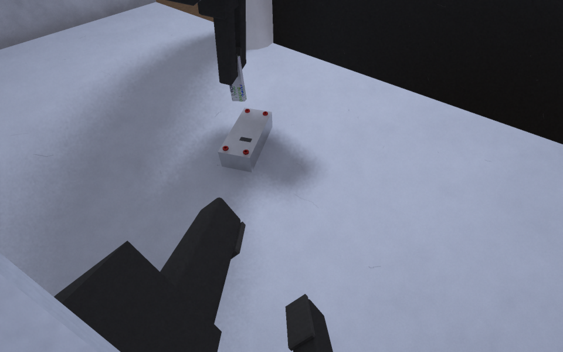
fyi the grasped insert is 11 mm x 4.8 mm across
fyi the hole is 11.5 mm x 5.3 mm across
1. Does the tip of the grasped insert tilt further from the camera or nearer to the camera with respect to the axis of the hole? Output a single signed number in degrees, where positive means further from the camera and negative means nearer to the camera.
-10
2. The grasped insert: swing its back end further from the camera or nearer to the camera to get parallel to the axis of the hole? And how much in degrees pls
10 deg nearer
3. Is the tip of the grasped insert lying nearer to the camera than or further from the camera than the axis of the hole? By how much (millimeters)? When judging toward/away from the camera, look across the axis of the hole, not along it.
0.2 mm further
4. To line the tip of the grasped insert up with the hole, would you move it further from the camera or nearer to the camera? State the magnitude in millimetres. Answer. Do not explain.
0.2 mm nearer
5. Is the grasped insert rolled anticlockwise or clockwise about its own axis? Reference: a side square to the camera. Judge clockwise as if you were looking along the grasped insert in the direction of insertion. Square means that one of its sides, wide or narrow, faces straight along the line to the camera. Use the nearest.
Clockwise
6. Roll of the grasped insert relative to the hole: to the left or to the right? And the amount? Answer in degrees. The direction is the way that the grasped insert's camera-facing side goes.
Can't tell exactly from this view: somewhere between 15 deg left and 16 deg right. I'd look again from closer, or from another side.
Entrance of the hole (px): (245,139)
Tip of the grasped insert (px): (239,100)
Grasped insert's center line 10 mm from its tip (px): (237,88)
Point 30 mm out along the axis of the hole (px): (241,113)
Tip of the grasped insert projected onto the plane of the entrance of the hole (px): (245,139)
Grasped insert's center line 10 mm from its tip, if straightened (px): (237,89)
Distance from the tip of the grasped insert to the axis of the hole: 0.2 mm
